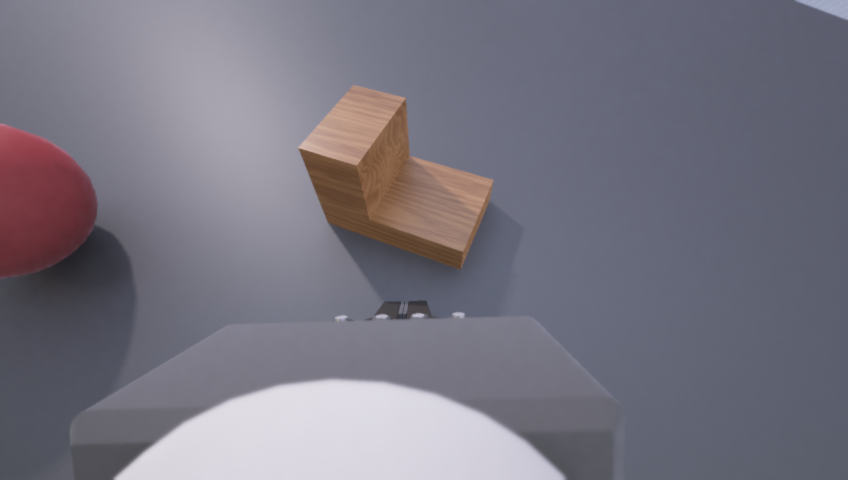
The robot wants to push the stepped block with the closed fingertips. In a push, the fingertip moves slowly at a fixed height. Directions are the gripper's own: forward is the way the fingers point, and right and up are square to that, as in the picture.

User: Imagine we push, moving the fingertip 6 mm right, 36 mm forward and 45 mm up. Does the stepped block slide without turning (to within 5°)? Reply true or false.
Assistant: false
